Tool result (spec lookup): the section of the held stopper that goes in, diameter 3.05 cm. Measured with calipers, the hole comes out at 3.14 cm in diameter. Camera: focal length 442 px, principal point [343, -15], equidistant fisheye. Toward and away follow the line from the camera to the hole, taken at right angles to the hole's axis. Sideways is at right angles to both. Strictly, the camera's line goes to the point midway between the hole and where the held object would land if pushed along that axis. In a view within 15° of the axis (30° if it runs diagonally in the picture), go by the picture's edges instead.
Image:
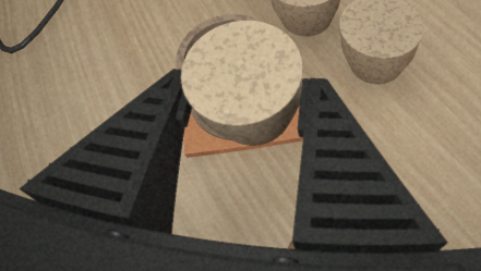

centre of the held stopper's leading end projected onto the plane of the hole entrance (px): [256, 117]
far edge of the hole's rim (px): [218, 22]
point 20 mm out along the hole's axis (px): [216, 15]
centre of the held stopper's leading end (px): [254, 111]
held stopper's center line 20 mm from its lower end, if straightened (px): [244, 75]
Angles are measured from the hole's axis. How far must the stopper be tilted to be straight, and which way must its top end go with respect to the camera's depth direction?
3 degrees, top end away from the camera
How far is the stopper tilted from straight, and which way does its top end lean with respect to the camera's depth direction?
3 degrees, top end toward the camera
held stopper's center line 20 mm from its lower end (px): [243, 78]
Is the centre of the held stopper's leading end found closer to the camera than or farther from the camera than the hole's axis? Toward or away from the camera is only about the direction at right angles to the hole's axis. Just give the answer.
closer
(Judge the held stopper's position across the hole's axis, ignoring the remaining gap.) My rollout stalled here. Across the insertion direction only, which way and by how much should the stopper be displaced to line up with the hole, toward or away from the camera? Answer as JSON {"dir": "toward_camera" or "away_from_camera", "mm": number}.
{"dir": "away_from_camera", "mm": 27.9}
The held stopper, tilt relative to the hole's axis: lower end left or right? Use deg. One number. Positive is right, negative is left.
1
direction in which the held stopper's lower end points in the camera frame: [-0.02, 0.68, 0.73]
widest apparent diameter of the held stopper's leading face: 75 px
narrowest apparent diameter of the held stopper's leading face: 66 px
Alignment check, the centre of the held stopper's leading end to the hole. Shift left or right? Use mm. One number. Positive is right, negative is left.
-3.4
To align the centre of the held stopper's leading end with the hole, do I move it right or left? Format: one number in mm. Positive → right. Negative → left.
-3.4
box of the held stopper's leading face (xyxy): [217, 79, 292, 145]
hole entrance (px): [227, 53]
